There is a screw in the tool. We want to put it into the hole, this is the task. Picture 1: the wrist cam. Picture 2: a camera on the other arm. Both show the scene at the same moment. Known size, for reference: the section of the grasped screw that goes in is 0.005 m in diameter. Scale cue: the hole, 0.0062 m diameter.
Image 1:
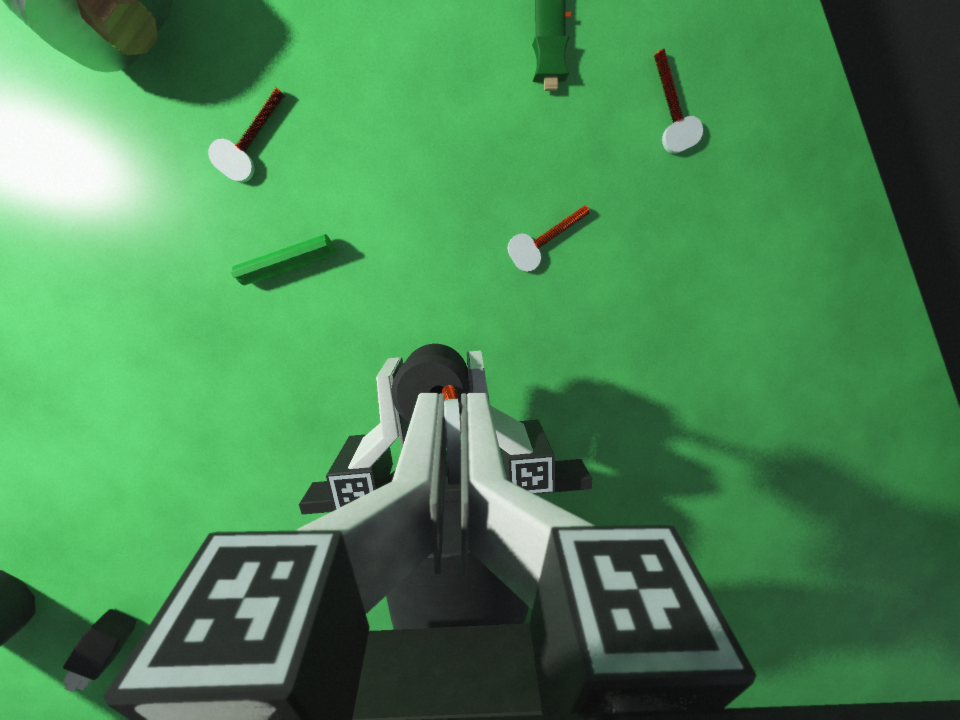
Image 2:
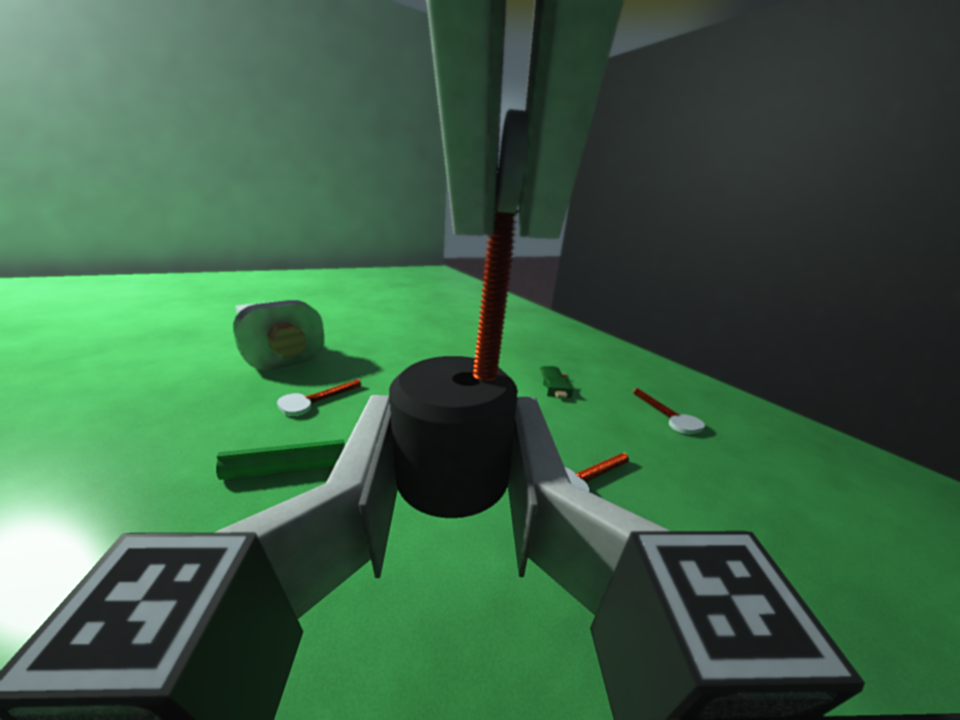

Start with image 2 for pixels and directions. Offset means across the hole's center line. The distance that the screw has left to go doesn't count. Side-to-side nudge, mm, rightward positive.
-3.5 mm
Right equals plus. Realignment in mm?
-3.5 mm
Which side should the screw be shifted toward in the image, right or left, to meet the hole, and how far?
Left, 3.5 mm
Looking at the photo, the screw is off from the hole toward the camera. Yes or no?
No
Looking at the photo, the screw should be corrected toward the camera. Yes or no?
Yes
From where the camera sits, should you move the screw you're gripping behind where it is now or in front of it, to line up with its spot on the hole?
In front
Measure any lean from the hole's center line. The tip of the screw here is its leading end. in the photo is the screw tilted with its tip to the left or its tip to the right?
left
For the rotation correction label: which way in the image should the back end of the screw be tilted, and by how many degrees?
Left, 3°
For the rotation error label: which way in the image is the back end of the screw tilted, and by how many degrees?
Right, 3°
